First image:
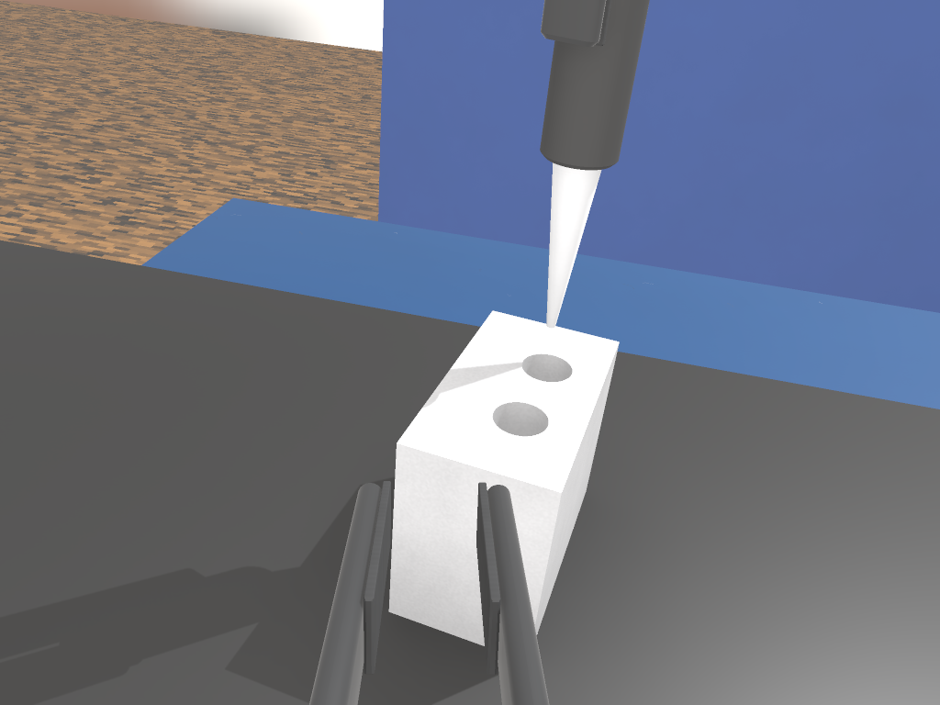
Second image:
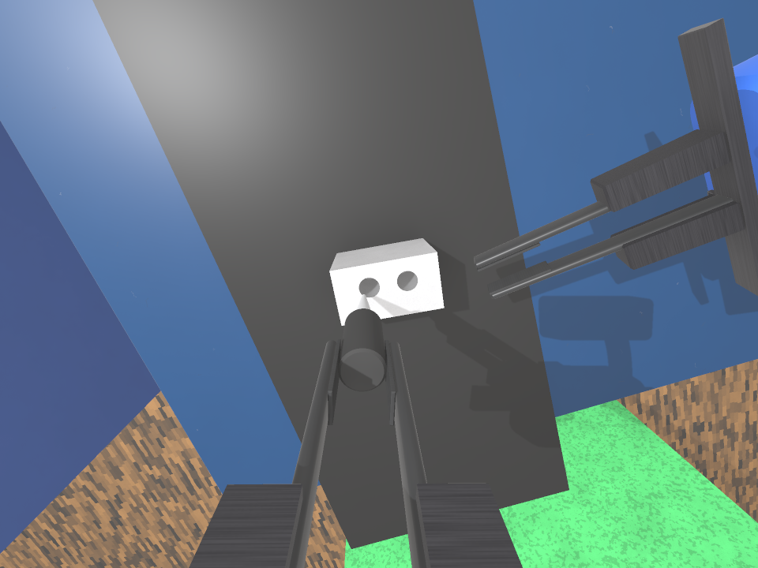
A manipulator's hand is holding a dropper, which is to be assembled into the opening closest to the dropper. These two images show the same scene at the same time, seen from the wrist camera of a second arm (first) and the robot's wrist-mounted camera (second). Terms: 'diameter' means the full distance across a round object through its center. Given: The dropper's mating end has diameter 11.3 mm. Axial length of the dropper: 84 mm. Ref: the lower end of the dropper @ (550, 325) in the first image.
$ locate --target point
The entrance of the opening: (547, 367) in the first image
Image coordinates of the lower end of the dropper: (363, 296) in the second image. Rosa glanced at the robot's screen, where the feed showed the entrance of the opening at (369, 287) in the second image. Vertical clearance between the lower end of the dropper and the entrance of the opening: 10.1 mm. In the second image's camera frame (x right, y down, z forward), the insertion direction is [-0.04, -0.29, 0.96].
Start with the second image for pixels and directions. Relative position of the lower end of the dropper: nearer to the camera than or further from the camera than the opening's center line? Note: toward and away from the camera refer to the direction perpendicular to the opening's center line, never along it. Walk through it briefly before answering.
The second image: leading end at (363, 296), opening at (369, 287)
The first image: leading end at (550, 325), opening at (547, 367)
Let g be the gap along the axis, d the offset away from the second image's camera, and s the offset to the right in the second image
s ≈ -3.3 mm
In the second image it looks 4.8 mm out along the axis: 0.3 g + 0.95 d + 0.02 s = 4.8
In the first image it looks 10.5 mm out along the axis: 0.85 g + 0.18 d - 0.5 s = 10.5
Solving: g = 10.0 mm, d = 2.0 mm
So: further

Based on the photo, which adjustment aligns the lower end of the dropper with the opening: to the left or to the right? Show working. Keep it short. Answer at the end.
Leading end at (363, 296), opening at (369, 287)
Gap along the axis ≈ 10.1 mm
Pushed straight in, it lands at (364, 290)
Its miss has a component of 5.3 px to the left
Scale that way ≈ 1.62 px/mm
Offset = 5.3 / 1.62 = 3.3 mm
So: right

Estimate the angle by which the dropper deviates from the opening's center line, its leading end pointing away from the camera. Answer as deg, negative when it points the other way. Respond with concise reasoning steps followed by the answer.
Leading end at (363, 296)
50 mm back along its center line: (363, 331)
If it were straight, that would be at (363, 331)
The difference has a component of 0.0 px nearer to the camera
At about 2.05 px/mm, that's 0.0 / 2.05 = 0.0 mm
Its rear end leans asin(0.0 / 50) = 0° that way
So: 0
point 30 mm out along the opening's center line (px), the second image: (369, 304)
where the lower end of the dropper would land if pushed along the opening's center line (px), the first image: (545, 359)
